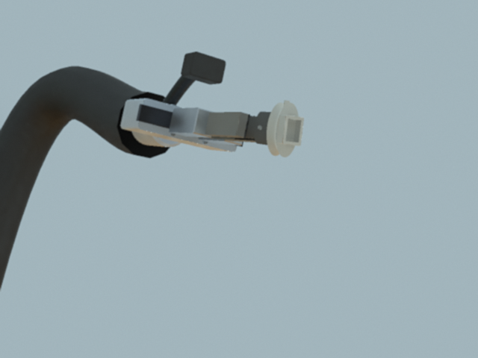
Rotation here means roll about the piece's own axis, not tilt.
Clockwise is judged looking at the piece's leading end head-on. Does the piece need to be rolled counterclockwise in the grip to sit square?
no
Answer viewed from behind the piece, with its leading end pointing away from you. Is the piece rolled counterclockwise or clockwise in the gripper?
clockwise
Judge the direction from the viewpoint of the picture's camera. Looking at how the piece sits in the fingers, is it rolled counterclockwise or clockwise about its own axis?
counterclockwise
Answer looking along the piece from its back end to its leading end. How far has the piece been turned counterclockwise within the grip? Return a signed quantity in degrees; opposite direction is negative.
-7
